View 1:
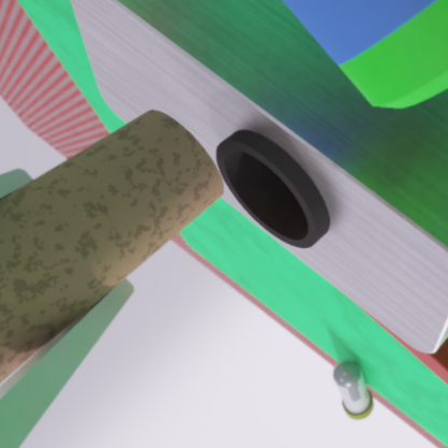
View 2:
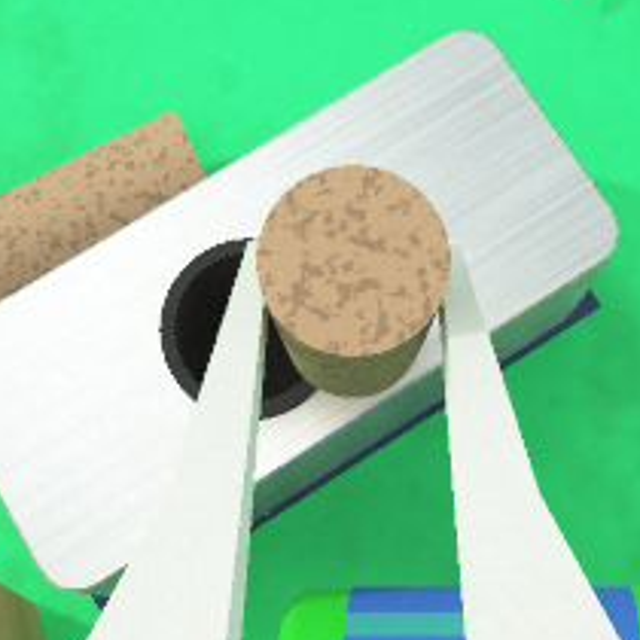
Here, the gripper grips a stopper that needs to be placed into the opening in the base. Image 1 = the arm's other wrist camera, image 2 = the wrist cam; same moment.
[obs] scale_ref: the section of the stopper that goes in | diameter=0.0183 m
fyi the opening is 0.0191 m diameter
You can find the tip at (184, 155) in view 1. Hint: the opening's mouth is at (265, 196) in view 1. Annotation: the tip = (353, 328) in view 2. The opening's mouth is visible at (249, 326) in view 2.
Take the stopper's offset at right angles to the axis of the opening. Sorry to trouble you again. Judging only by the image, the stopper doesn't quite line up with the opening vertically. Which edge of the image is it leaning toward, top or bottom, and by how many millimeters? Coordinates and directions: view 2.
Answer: Bottom, 1.5 mm
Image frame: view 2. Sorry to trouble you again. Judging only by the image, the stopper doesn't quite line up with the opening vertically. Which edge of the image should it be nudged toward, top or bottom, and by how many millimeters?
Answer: Top, 1.5 mm
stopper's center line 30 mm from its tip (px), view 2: (353, 278)
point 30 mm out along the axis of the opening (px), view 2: (232, 277)
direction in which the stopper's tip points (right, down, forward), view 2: [0.00, 0.31, 0.95]
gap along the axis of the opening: 6.6 mm
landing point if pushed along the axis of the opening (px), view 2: (353, 337)
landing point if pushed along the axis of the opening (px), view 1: (216, 131)
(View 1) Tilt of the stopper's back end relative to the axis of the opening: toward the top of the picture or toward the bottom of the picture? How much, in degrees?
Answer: 0°
